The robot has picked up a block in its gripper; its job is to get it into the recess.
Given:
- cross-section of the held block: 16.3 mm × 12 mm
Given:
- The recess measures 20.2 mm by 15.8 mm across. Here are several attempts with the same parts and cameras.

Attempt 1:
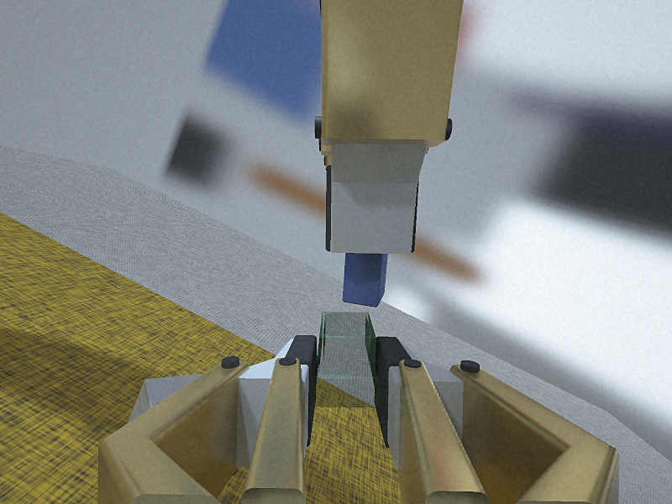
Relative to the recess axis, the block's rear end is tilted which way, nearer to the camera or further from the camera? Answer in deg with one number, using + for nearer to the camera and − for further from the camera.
0
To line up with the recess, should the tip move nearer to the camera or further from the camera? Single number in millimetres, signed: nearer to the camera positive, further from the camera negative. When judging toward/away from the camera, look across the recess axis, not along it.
0
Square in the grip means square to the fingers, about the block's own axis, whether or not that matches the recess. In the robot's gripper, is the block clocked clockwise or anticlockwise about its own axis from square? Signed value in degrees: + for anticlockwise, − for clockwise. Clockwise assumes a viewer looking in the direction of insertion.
-17
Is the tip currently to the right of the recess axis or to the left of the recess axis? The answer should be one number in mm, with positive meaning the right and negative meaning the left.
+6
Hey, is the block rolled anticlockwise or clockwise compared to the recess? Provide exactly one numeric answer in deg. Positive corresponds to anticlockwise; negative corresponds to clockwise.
-17
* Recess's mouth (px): (346, 323)
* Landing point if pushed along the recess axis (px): (363, 324)
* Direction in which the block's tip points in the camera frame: [-0.06, 0.98, 0.16]

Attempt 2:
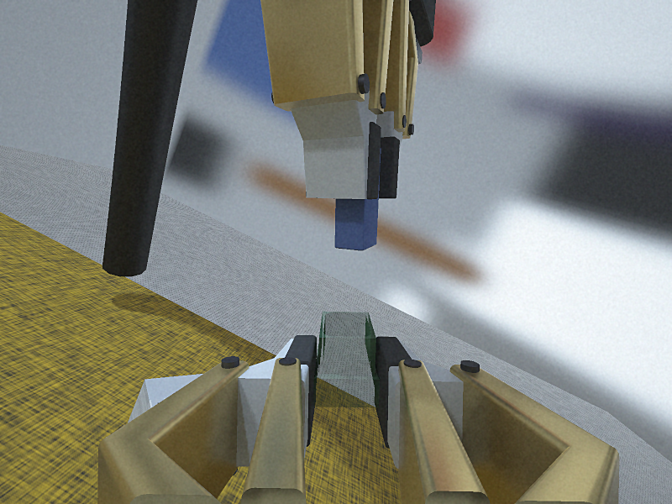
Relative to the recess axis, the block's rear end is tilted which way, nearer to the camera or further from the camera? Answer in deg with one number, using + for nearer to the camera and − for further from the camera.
+2
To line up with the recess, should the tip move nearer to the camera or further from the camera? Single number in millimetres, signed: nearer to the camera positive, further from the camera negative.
+17
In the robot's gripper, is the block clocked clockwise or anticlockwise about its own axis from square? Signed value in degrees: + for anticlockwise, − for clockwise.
0
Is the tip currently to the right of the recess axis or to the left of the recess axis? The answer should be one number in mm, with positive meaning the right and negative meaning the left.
+3
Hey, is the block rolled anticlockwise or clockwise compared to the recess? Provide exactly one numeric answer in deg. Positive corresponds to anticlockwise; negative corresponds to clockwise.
-26
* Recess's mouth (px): (346, 323)
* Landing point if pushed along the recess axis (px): (354, 307)
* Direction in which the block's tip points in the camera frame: [-0.02, 0.98, 0.20]

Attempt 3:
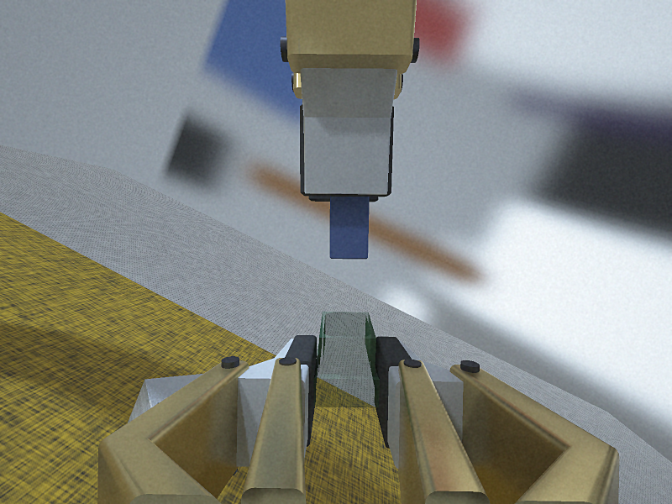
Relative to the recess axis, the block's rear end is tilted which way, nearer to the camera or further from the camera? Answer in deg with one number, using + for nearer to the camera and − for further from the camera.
-3
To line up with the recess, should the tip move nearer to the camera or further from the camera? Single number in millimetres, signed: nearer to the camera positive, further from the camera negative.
-2
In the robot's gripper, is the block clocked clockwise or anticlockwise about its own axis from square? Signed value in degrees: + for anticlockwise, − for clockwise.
0
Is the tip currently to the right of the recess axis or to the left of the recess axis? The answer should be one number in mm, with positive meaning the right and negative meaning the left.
0
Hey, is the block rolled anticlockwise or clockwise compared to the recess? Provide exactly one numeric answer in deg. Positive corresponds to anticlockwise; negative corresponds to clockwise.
0
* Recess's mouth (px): (346, 323)
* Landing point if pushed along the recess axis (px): (346, 326)
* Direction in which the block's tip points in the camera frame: [-0.01, 0.99, 0.11]
